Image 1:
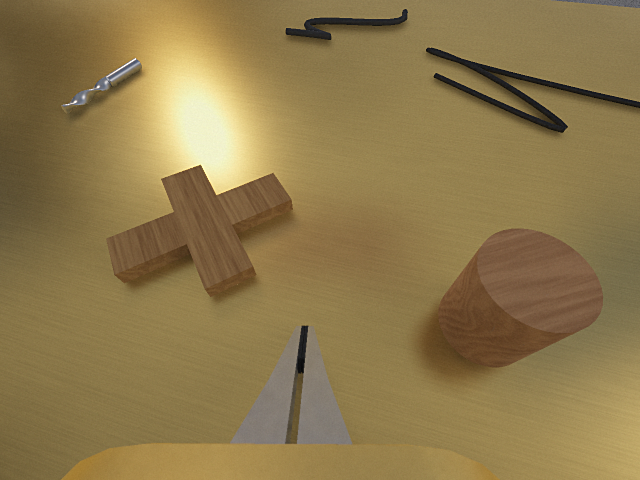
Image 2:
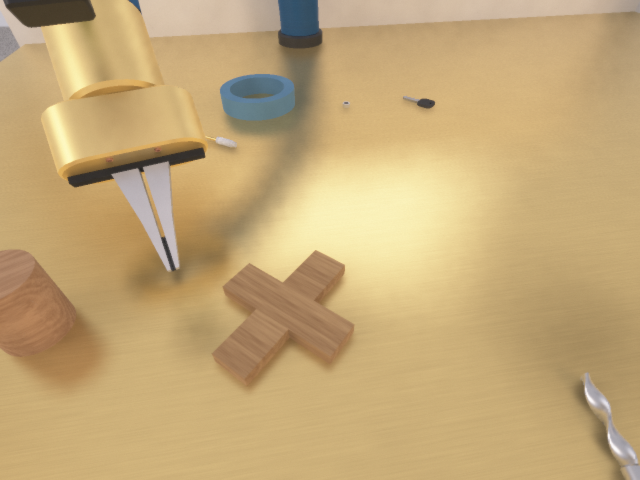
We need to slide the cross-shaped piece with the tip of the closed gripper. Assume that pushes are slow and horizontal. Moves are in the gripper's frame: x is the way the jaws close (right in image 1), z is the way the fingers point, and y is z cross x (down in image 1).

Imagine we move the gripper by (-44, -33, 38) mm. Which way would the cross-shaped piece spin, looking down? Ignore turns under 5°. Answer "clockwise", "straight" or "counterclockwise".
straight
